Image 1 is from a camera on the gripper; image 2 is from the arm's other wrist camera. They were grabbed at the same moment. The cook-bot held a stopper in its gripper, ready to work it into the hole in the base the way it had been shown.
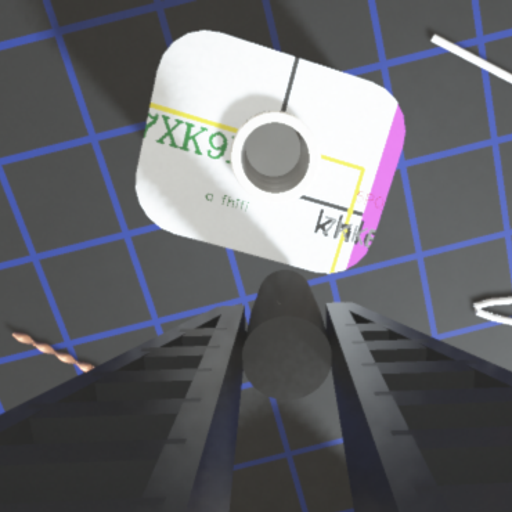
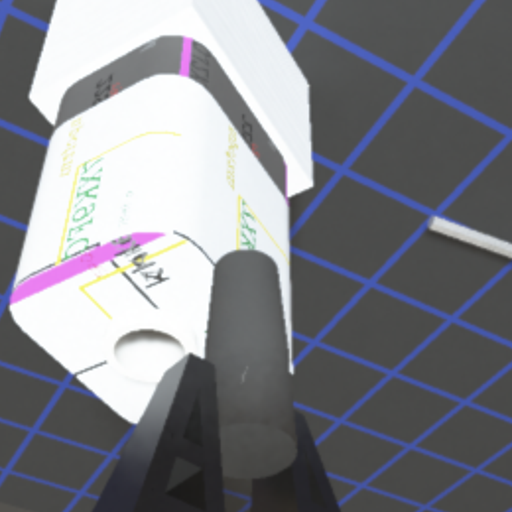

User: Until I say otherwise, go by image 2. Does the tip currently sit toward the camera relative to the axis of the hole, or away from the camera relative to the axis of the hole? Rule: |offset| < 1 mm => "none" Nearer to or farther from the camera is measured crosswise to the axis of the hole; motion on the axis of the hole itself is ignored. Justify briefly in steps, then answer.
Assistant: Tip at x=245, y=272, hole at x=149, y=353
Gap along the axis ≈ 0.3 mm
Pushed straight in, it lands at x=245, y=271
Its miss has a component of 87.9 px toward the camera
Scale that way ≈ 3.73 px/mm
Offset = 87.9 / 3.73 = 23.6 mm
Answer: toward
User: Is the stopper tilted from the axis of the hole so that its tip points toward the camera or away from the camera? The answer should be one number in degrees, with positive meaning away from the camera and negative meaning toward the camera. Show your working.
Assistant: If it were straight, the stopper would be seen about 44° from end-on
It's seen about 45° from end-on
Its tail end leans 45 - 44 = 1° away from the camera, so its tip points toward the camera
Answer: -1
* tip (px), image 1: x=285, y=295
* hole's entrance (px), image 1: x=275, y=158
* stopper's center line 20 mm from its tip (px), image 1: x=286, y=324
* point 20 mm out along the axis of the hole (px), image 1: x=277, y=166
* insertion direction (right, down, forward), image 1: [-0.08, -0.32, 0.94]
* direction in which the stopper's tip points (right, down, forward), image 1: [-0.06, -0.33, 0.94]
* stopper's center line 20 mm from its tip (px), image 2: x=246, y=361
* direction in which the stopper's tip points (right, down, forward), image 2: [0.00, -0.76, 0.65]
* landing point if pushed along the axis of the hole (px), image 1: x=285, y=295
